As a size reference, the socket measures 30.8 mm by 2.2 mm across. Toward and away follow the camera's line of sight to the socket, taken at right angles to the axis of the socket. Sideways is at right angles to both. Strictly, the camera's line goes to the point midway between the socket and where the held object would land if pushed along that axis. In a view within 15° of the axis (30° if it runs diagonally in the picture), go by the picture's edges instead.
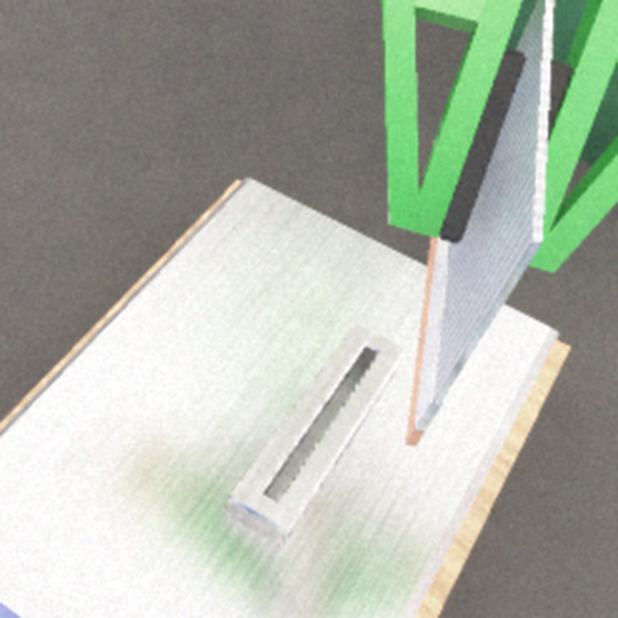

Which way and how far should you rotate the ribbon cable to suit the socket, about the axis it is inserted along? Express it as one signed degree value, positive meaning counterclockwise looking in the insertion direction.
-20°

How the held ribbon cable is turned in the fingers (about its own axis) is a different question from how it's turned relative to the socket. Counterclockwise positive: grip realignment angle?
-6°

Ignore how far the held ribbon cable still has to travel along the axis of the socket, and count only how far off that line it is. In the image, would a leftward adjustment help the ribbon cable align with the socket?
Yes

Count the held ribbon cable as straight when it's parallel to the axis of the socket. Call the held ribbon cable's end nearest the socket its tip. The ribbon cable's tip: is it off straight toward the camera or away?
Away, by 8°.

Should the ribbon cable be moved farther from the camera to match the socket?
Yes

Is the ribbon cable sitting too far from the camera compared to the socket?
No
